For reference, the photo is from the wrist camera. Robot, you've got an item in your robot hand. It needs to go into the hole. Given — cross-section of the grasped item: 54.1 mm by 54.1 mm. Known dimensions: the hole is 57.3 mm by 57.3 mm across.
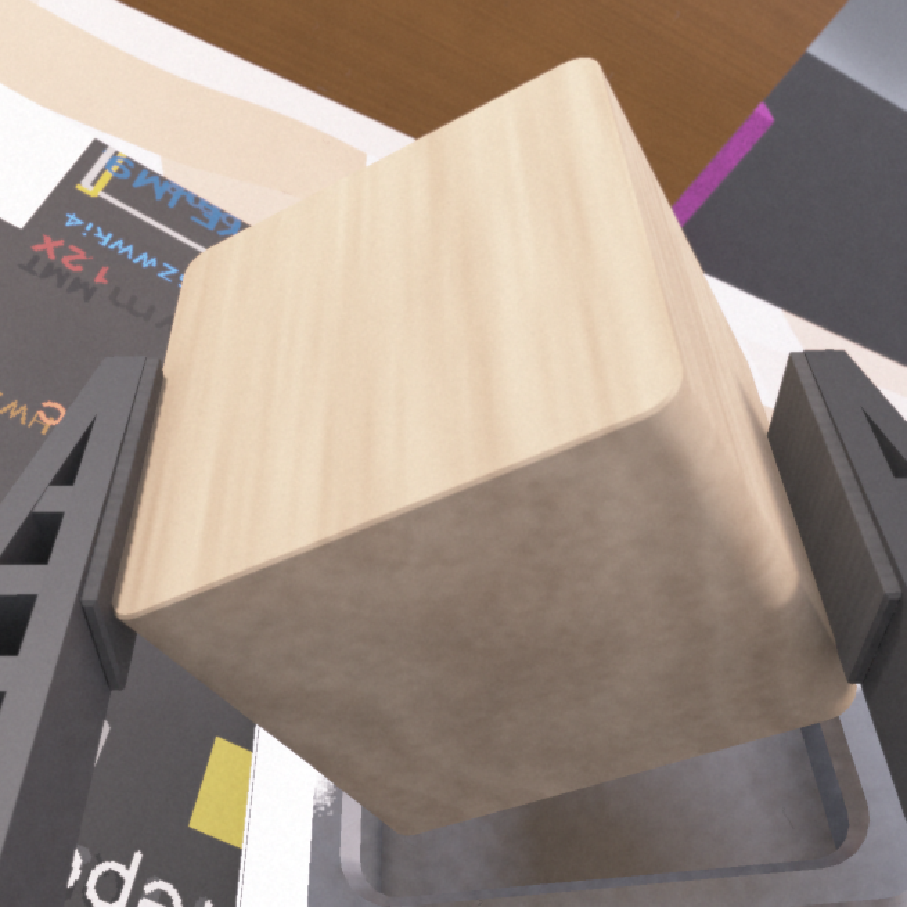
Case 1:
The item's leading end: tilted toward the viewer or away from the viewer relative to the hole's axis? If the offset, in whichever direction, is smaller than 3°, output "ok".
ok
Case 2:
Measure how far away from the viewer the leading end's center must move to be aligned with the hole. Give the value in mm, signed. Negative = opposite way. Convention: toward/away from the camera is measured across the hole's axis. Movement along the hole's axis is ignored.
-0.3
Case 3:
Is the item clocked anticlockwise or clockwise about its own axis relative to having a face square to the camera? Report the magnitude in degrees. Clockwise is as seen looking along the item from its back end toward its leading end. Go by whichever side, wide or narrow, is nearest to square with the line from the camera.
Clockwise, 24°
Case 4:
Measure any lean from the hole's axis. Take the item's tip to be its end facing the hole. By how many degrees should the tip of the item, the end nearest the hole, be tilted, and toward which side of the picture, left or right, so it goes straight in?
20° to the left
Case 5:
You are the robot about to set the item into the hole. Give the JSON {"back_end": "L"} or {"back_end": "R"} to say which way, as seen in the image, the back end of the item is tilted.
{"back_end": "L"}
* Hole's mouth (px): [573, 658]
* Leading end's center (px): [578, 576]
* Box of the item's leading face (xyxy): [388, 346, 867, 843]
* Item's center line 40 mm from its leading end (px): [415, 366]
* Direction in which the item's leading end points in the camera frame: [0.50, 0.62, 0.60]
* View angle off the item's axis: 41°
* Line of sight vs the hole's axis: 35°
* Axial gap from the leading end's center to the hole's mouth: 16.6 mm
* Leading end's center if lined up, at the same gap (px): [561, 580]
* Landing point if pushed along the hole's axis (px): [589, 654]
